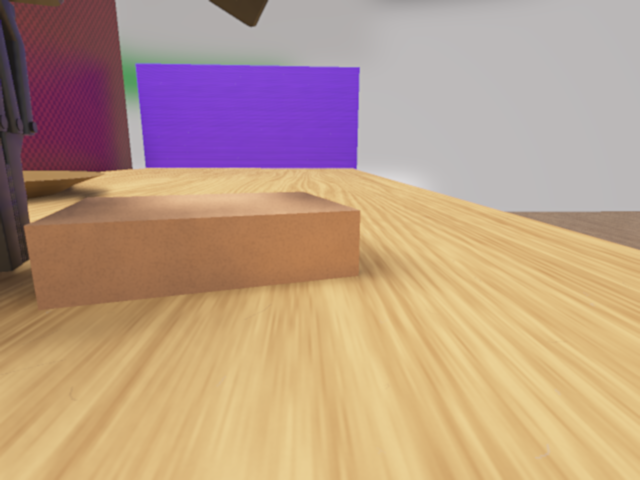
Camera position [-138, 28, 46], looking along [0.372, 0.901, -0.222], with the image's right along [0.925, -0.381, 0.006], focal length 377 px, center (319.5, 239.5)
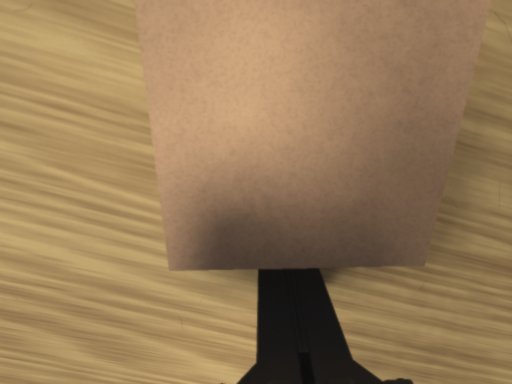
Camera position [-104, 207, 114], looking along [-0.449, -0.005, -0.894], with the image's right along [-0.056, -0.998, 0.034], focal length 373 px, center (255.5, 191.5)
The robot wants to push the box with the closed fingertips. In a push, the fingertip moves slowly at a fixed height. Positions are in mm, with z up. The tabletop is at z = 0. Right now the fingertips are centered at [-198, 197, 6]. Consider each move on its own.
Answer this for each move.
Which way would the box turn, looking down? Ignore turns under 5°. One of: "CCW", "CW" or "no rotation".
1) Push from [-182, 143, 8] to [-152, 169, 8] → CW
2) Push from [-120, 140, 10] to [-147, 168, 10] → CW
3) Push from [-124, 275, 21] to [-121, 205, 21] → no rotation
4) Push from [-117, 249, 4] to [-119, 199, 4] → no rotation
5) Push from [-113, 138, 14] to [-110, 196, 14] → CCW
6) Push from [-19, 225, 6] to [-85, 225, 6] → CCW
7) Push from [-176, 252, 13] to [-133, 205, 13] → CCW
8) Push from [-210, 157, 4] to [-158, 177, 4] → no rotation
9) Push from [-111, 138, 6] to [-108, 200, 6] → CCW
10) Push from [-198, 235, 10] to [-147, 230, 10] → CW
